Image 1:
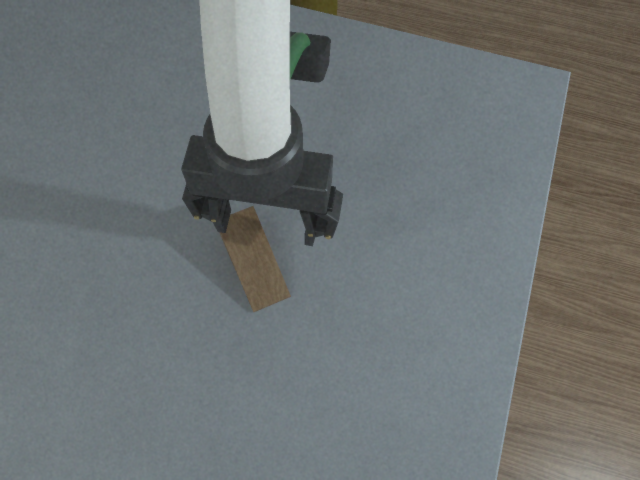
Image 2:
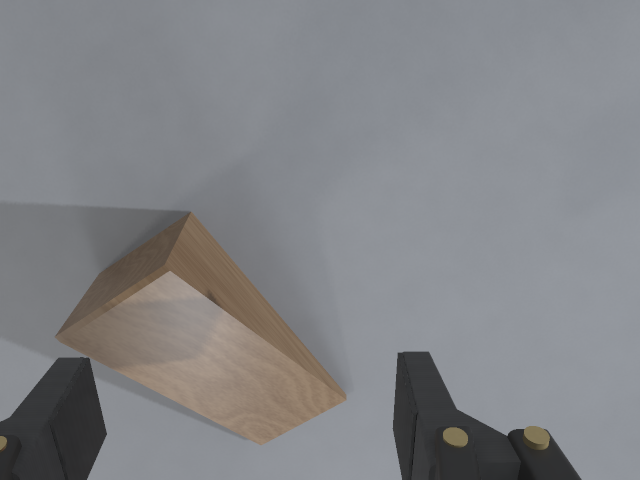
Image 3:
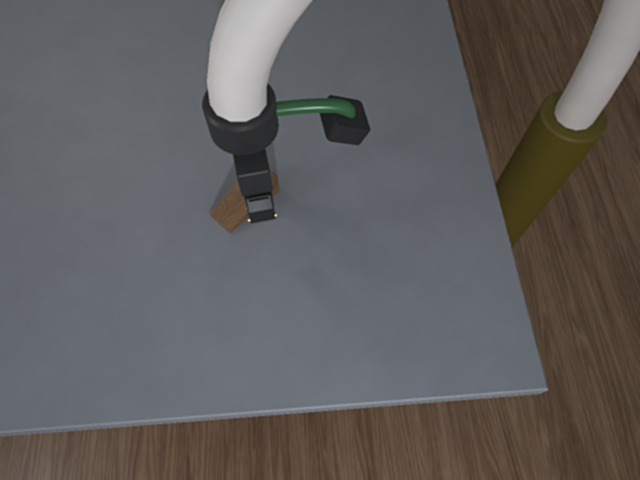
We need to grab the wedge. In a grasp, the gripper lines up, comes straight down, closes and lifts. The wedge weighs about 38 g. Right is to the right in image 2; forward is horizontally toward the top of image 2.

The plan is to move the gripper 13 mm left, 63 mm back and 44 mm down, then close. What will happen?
It slips out of the fingers as they lift.

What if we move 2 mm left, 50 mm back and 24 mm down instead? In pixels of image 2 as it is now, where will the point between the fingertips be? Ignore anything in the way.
(256, 464)

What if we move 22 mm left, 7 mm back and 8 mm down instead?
(166, 395)
